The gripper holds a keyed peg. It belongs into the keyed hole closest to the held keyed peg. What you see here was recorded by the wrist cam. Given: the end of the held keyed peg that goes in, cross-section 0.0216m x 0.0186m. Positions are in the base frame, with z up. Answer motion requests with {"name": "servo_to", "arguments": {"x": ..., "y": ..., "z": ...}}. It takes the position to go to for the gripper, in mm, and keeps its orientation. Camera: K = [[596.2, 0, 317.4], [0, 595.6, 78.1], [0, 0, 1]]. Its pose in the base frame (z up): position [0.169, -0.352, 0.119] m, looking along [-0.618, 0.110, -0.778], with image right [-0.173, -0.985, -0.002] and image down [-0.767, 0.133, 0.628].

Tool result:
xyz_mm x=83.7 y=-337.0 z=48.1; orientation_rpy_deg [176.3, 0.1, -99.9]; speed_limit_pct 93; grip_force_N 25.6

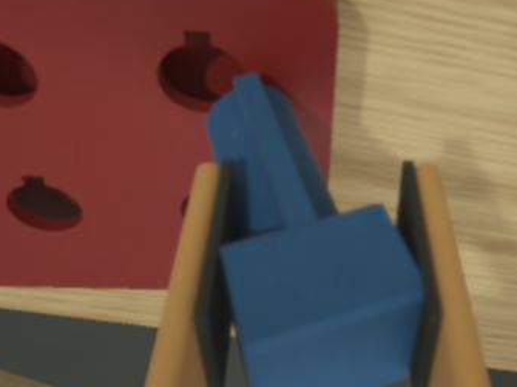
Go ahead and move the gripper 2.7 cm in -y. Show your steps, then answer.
Now at x=83.7 y=-337.0 z=48.1
Move by x=0.0 y=-27.0 z=0.0
x: 83.7 + 0.0 = 83.7
y: -337.0 - 27.0 = -364.0
z: 48.1 + 0.0 = 48.1
Answer: {"name": "servo_to", "arguments": {"x": 83.7, "y": -364.0, "z": 48.1}}

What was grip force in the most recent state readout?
25.6 N

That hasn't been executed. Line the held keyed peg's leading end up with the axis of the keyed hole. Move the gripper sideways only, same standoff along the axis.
{"name": "servo_to", "arguments": {"x": 92.6, "y": -328.7, "z": 48.1}}
